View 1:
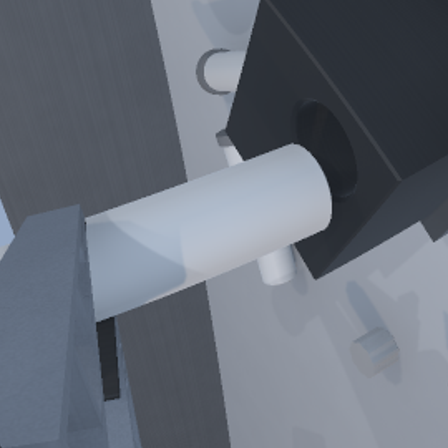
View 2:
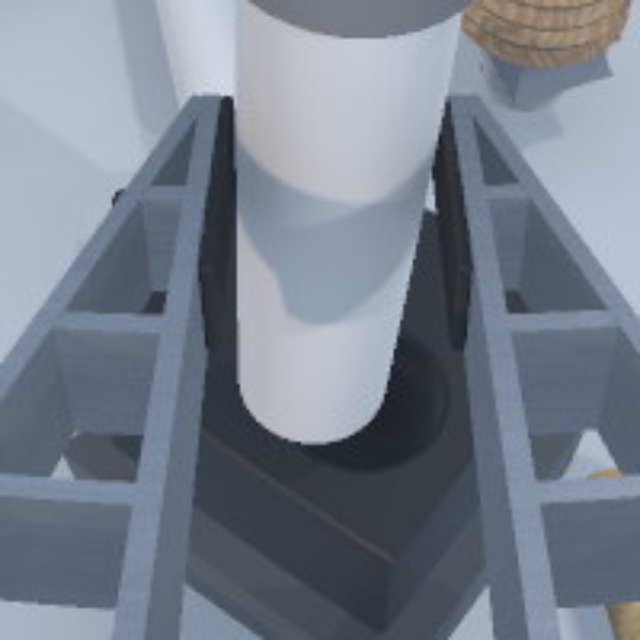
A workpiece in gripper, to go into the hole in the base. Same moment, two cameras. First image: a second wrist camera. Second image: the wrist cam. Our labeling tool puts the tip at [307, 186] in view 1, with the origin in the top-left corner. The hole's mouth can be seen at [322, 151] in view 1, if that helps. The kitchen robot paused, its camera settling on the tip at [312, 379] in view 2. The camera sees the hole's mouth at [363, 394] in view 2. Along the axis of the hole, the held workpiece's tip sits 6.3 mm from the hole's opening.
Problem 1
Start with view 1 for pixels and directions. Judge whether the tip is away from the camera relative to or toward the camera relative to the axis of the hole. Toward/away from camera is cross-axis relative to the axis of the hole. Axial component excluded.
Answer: Away

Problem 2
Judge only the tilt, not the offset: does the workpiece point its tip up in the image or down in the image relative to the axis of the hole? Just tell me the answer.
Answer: Down

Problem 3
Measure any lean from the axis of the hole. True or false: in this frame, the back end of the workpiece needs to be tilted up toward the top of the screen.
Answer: False

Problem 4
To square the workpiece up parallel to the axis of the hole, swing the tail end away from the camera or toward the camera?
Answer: Away

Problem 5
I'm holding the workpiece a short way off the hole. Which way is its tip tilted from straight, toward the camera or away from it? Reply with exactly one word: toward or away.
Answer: away

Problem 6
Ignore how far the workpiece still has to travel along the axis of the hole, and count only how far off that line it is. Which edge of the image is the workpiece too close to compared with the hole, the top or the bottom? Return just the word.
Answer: bottom

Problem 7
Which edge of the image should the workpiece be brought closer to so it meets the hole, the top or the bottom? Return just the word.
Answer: top
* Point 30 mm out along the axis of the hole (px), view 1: [236, 190]
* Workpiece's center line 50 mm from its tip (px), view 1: [154, 246]
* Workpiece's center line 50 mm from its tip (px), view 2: [326, 238]
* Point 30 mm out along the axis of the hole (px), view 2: [366, 322]
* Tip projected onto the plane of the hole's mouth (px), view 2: [313, 393]
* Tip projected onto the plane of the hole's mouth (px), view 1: [324, 178]
